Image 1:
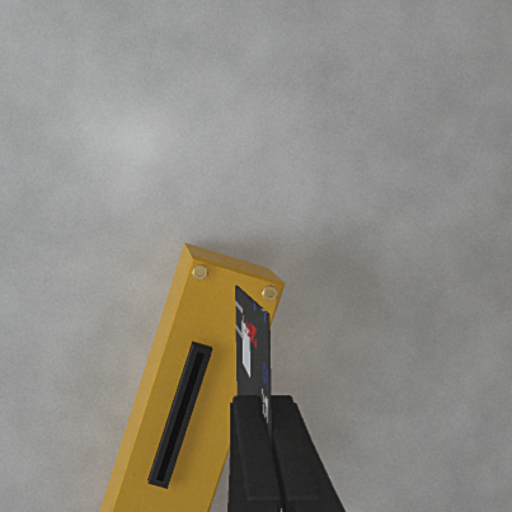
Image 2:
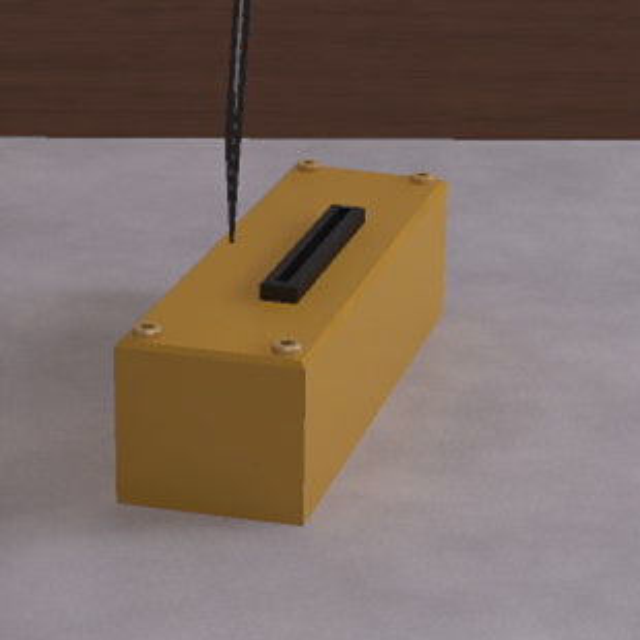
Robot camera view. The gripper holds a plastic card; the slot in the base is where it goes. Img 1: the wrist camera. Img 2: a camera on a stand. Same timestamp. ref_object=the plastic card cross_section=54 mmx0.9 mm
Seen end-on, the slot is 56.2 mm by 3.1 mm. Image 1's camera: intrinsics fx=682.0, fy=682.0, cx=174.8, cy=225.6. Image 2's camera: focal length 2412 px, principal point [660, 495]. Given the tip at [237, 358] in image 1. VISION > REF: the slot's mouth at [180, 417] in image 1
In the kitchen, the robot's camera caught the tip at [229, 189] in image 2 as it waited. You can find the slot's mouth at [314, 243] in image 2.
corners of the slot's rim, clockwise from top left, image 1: [197, 351], [204, 354], [163, 481], [156, 479]
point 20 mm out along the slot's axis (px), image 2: [316, 158]
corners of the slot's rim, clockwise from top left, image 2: [339, 207], [351, 209], [288, 282], [274, 280]
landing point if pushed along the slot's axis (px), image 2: [228, 287]
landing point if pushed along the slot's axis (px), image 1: [229, 341]
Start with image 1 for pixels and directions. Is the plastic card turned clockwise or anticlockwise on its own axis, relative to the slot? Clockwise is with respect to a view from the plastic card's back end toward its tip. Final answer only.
anticlockwise
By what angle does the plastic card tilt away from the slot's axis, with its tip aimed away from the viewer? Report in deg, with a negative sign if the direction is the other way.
7
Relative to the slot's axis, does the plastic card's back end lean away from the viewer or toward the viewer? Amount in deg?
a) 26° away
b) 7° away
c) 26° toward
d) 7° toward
d
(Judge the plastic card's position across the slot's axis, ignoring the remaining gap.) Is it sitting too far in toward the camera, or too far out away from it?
Too far in toward the camera
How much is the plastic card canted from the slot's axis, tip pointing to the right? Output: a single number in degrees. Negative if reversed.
1
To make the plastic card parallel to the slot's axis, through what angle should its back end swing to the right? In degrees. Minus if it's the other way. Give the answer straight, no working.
1
